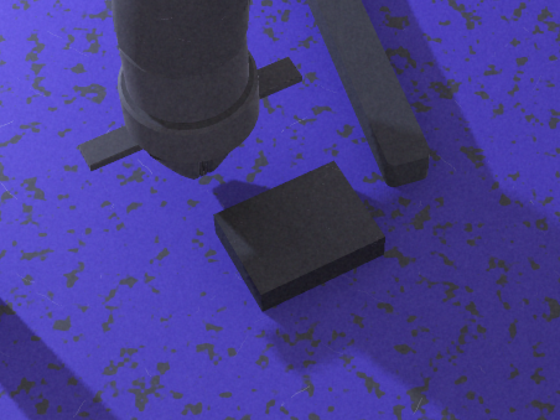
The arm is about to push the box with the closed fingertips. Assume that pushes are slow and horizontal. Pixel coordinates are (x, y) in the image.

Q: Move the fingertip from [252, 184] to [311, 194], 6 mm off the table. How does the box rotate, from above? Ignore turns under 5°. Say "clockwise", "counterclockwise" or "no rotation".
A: clockwise
